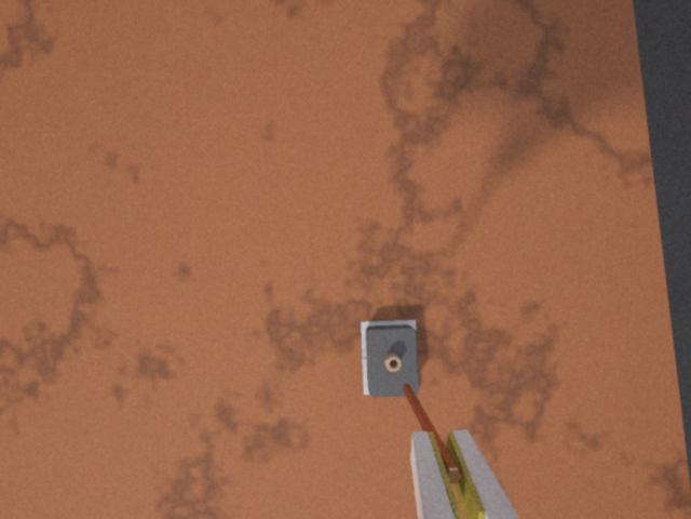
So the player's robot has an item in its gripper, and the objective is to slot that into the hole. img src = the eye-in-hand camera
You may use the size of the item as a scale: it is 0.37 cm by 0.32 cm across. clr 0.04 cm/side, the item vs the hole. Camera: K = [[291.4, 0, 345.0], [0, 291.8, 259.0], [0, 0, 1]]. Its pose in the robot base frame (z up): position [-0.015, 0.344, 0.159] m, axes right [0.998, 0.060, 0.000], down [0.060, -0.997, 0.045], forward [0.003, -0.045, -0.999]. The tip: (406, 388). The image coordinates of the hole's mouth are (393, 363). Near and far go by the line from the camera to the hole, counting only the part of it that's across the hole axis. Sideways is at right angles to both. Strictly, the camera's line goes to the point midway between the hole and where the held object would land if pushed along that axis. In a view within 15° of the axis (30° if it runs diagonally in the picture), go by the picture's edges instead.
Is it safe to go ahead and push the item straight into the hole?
Yes. It's lined up and straight, so push it straight in.

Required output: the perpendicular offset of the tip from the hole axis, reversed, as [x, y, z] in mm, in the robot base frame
[0.0, -0.2, 0.0]

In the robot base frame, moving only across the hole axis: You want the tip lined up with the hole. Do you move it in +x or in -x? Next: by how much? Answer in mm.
0.0 mm

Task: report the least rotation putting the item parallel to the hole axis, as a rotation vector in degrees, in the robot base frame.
[0, 0, 0]

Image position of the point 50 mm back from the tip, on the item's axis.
(453, 475)

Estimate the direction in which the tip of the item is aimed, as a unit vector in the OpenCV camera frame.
[0.01, 0.06, 1.00]

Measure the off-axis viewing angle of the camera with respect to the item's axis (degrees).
23°

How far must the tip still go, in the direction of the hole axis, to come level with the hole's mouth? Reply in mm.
31.3 mm

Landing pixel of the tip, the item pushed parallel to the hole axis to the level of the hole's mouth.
(393, 363)
